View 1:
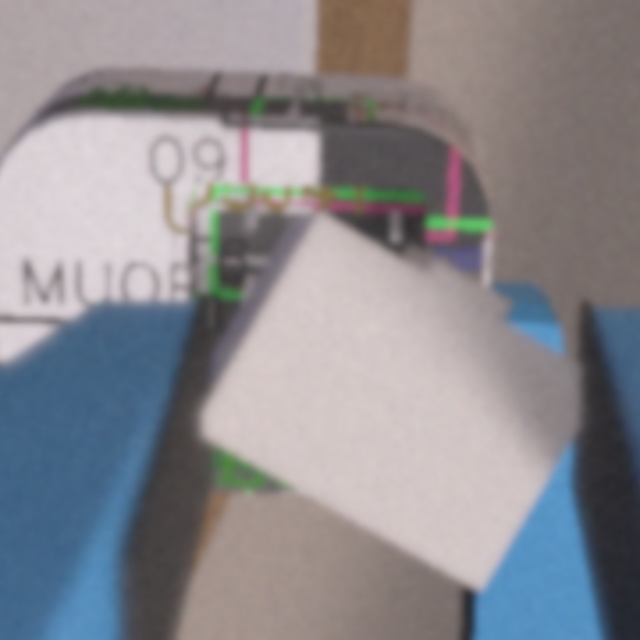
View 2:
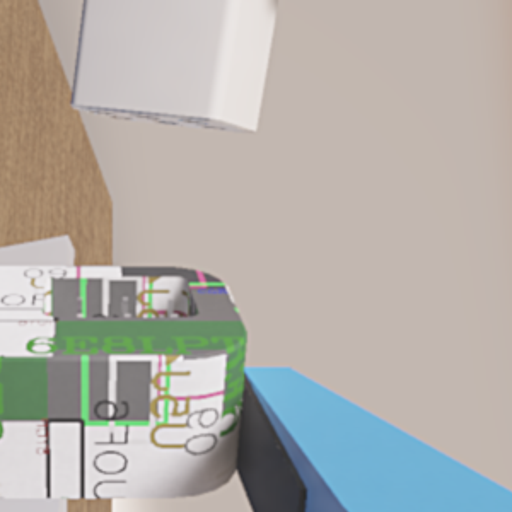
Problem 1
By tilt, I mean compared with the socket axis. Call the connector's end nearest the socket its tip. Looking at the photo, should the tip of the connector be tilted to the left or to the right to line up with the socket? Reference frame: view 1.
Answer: To the right.
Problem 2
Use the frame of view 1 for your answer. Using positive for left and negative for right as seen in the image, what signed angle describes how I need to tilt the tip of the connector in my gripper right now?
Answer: -6°
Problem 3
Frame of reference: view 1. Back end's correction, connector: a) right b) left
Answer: b
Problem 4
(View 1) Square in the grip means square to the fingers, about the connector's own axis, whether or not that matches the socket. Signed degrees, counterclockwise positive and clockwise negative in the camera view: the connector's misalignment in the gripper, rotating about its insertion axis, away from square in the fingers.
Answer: -30°
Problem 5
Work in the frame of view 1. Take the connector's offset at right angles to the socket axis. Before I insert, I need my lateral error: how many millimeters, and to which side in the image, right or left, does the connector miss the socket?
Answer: 4.9 mm, right
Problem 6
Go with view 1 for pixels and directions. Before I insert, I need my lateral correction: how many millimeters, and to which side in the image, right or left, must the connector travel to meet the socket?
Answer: 4.9 mm, left
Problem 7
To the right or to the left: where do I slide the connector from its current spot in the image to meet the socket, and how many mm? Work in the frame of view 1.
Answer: To the left, 4.9 mm
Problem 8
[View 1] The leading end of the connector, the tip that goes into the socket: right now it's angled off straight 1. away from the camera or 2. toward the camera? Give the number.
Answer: 1
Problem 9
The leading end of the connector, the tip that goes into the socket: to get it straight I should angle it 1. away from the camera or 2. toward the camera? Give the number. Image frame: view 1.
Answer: 2
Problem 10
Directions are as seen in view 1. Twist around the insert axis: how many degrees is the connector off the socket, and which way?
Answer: 29°, clockwise
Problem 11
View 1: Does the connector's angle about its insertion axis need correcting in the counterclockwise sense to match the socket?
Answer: Yes.
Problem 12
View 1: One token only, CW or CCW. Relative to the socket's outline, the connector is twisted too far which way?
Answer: CW
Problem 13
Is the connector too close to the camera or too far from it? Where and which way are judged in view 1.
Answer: Too close
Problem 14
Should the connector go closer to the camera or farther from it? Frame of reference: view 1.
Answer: Farther
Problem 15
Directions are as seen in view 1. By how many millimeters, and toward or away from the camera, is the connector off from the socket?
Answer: 0.8 mm toward the camera.
